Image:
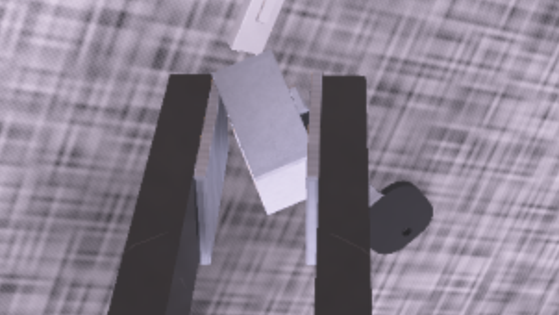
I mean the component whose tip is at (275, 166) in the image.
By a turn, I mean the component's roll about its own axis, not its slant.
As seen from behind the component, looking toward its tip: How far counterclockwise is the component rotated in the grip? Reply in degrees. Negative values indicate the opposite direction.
24
